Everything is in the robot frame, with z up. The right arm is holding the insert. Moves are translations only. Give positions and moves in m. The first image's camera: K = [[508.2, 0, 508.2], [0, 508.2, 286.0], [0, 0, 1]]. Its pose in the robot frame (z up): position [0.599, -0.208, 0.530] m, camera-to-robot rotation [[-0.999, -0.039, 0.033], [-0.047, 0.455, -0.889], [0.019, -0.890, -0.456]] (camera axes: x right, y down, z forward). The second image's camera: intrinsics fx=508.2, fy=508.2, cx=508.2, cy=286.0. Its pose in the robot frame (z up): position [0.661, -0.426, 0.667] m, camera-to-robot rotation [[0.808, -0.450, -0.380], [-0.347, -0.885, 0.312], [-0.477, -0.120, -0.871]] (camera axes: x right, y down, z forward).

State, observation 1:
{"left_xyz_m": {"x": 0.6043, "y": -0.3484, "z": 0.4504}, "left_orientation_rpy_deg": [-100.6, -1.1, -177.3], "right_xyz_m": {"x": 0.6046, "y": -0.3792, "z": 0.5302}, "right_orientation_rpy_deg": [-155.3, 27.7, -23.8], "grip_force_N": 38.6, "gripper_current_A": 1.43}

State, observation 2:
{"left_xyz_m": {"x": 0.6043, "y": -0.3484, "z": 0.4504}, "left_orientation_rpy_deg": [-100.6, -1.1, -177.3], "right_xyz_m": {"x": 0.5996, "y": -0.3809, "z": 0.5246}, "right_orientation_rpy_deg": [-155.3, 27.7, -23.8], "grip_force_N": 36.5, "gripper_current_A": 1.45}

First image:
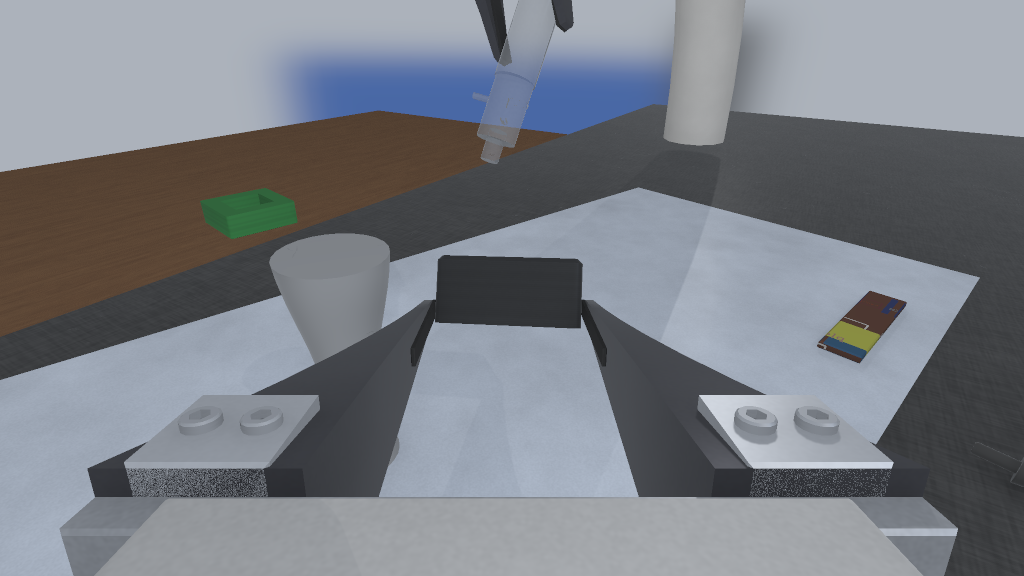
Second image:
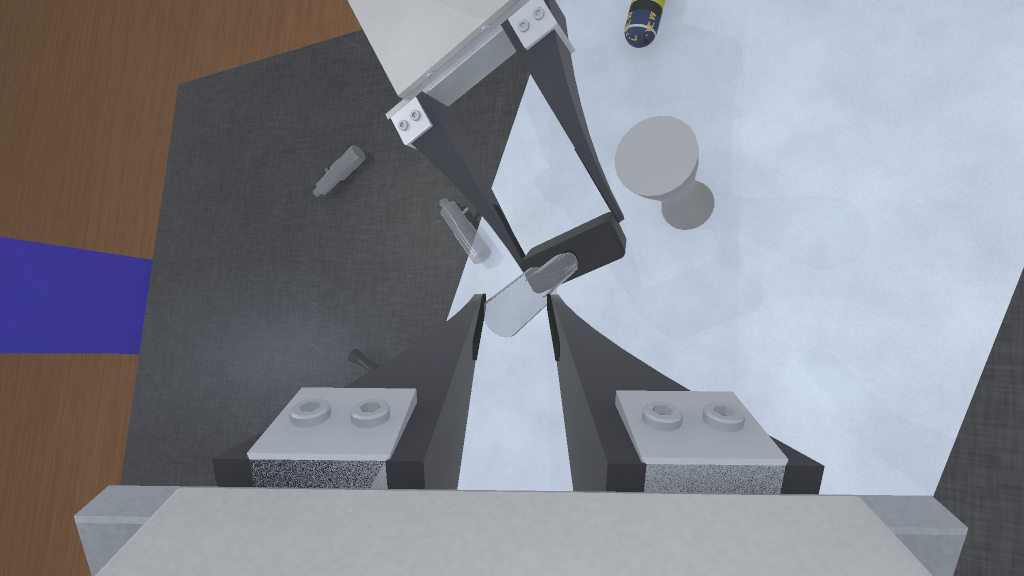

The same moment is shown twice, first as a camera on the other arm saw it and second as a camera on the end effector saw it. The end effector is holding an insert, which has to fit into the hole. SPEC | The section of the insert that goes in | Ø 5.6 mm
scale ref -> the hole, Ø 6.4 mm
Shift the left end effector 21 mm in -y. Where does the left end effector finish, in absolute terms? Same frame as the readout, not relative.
{"x": 0.6043, "y": -0.3694, "z": 0.4504}
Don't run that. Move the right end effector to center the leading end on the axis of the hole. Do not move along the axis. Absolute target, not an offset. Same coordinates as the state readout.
{"x": 0.5918, "y": -0.3853, "z": 0.5220}
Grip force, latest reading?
36.5 N
